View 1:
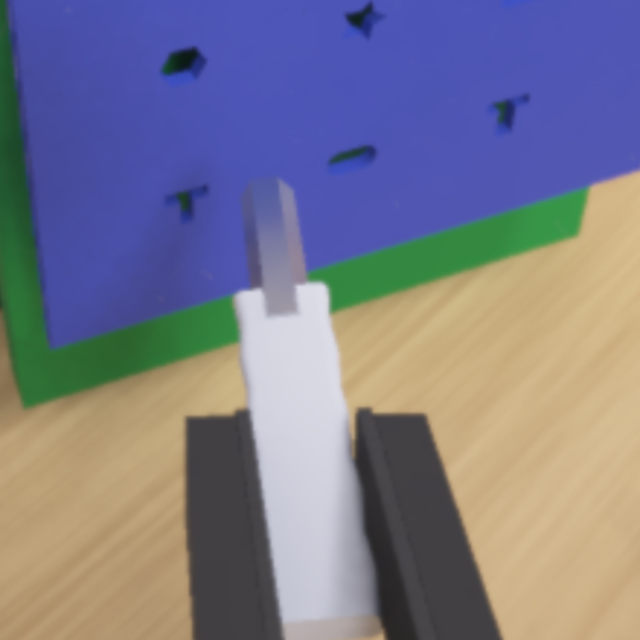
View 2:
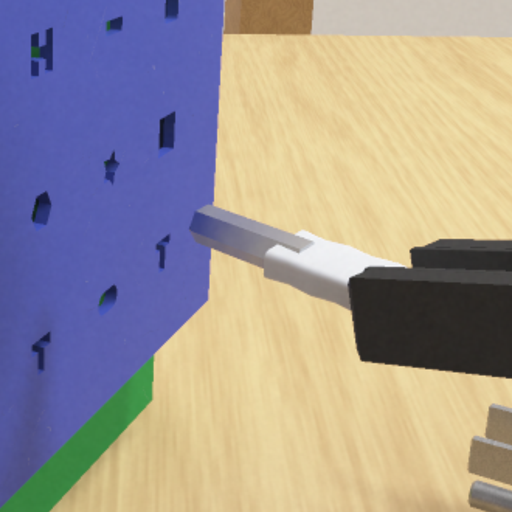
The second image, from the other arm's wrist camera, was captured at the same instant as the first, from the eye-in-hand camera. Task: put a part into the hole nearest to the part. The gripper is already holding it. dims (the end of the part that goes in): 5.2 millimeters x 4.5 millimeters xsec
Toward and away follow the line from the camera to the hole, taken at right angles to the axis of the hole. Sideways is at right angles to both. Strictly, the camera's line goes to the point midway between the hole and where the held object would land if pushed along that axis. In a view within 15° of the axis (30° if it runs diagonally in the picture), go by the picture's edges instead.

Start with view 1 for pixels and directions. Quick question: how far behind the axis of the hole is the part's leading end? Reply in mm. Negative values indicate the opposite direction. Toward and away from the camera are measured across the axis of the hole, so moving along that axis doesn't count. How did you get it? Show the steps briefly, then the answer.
View 1: tip at x=266, y=192, hole at x=183, y=66
View 2: tip at x=201, y=222, hole at x=41, y=211
Let g be the gap along the axis, d the offset away from view 1's camera, and s the offset to the right in view 1
s ≈ 0.8 mm
In view 1 it looks 14.6 mm out along the axis: 0.7 g + 0.72 d = 14.6
In view 2 it looks -2.3 mm across the axis (down is positive): 0.71 d - 0.7 s = -2.3
Solving: g = 23.4 mm, d = -2.5 mm
=> -2.5
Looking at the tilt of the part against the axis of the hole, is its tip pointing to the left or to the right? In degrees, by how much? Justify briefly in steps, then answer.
Tip at x=266, y=192
30 mm back along its center line: x=306, y=486
If it were straight, that would be at x=423, y=456
The difference has a component of 116.0 px to the left
At about 12.8 px/mm, that's 116.0 / 12.8 = 9.1 mm
Its rear end leans asin(9.1 / 30) = 18° that way, so its tip points to the right
=> Right, 18 deg
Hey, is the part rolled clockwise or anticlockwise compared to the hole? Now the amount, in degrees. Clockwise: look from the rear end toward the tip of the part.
Anticlockwise, 8 deg
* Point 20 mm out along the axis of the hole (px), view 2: x=175, y=236
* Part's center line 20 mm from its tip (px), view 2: x=338, y=274
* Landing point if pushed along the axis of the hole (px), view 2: x=41, y=194
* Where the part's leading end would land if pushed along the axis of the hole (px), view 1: x=181, y=49
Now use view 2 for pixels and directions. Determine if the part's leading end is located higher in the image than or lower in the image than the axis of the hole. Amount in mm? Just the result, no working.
Higher, 2.4 mm
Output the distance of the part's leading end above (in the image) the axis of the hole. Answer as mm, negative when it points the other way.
2.4
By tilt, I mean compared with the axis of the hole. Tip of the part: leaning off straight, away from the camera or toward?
Away
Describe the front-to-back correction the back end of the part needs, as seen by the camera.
Leaning away from the camera
